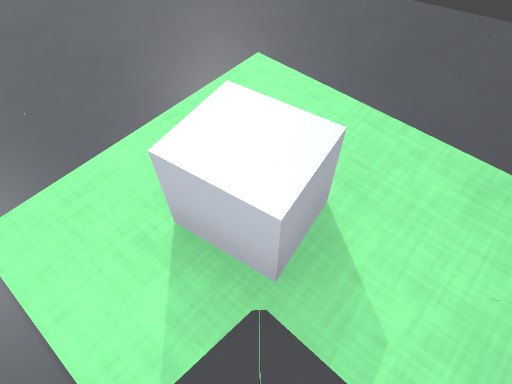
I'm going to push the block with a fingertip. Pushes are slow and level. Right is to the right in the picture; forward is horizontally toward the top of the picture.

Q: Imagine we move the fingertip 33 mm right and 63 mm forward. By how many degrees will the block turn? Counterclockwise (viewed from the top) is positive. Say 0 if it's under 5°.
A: 0
